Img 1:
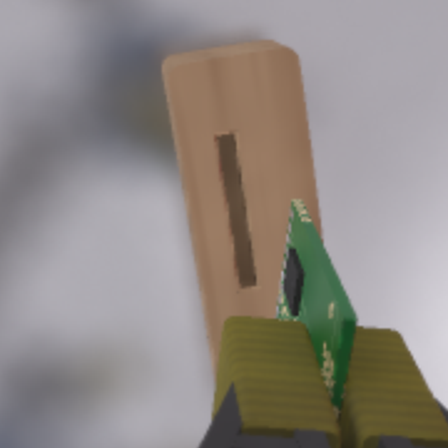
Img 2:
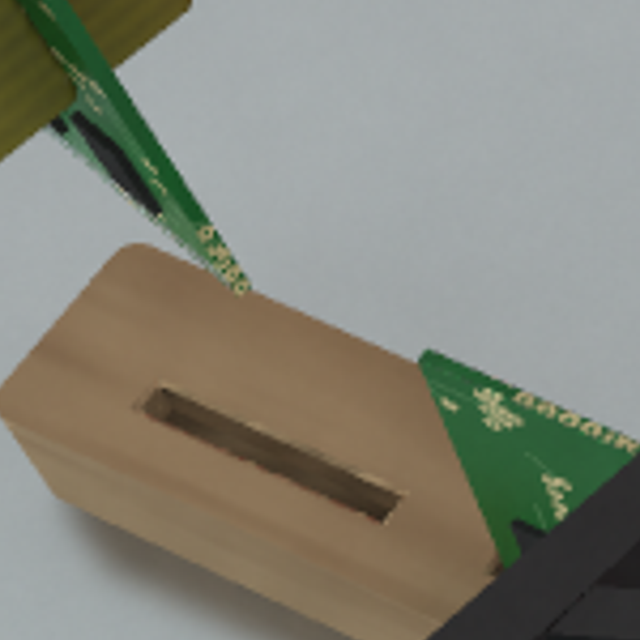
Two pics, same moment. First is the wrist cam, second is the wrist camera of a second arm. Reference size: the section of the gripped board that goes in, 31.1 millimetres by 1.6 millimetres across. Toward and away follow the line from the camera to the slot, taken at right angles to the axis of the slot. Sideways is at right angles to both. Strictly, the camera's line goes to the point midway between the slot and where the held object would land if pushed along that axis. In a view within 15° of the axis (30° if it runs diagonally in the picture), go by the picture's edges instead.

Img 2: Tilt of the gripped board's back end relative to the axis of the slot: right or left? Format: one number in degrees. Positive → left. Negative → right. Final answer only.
4
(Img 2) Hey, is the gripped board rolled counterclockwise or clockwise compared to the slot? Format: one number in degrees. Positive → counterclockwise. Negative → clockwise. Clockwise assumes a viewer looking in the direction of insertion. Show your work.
Across its tip, its midline runs from (136, 209) to (149, 198)
Matched to the slot, that would run from (138, 210) to (148, 197)
So it's rolled about 15° clockwise
Answer: -15
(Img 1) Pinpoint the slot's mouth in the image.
(238, 213)
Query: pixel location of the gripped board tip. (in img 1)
(283, 292)
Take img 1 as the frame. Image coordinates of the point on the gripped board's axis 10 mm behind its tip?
(290, 316)
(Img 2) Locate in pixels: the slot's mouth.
(267, 450)
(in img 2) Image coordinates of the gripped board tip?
(143, 204)
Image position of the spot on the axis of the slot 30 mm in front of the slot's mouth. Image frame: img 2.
(188, 303)
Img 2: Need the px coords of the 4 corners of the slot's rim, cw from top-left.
(157, 382), (400, 493), (381, 520), (136, 407)
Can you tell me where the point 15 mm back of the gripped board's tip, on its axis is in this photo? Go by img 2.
(85, 120)
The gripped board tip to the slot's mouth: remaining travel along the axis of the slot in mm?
47.1 mm
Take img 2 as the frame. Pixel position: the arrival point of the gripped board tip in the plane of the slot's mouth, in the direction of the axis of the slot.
(272, 447)
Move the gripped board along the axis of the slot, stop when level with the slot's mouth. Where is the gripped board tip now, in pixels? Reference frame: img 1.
(240, 214)
